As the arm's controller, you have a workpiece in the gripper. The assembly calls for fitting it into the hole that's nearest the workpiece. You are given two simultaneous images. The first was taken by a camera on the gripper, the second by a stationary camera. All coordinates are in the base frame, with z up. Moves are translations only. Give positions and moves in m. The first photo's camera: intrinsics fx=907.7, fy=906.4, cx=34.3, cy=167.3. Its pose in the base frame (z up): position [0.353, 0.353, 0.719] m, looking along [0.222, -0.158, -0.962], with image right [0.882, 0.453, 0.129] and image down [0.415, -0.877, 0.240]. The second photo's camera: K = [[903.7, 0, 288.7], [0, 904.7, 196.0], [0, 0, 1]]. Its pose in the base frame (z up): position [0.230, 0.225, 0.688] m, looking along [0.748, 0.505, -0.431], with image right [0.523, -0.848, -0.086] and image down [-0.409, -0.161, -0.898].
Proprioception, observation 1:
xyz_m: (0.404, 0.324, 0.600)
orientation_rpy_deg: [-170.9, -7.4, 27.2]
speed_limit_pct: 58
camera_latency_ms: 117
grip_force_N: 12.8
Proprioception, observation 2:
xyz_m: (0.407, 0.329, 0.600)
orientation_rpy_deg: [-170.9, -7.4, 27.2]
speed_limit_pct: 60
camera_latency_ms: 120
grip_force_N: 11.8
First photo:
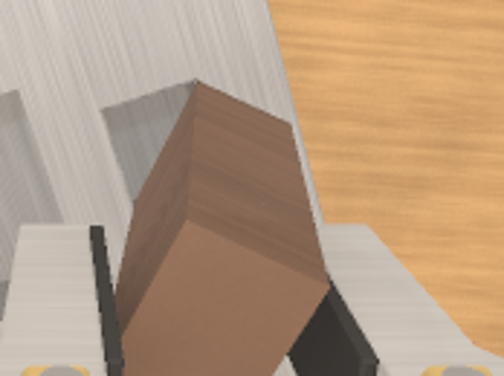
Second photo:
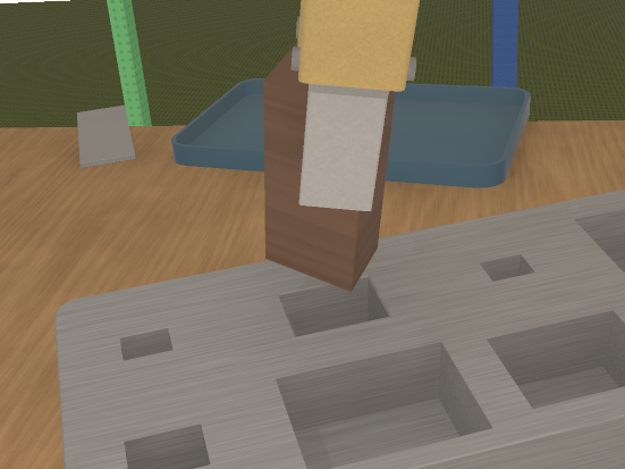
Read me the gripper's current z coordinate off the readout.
0.600
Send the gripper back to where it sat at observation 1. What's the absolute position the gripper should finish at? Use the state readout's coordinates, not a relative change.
(0.404, 0.324, 0.600)
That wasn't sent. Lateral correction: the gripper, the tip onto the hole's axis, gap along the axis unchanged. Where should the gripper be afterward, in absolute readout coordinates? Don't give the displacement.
(0.404, 0.324, 0.599)
